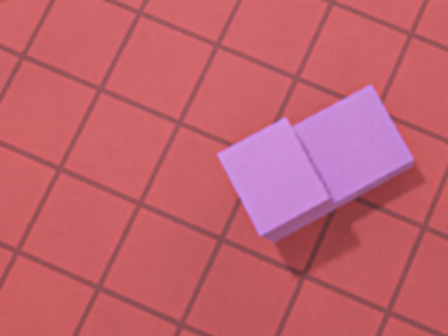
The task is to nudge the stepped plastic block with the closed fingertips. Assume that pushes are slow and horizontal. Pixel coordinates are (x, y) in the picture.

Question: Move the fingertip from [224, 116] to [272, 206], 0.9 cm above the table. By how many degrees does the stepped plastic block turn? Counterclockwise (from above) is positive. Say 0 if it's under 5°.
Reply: 48
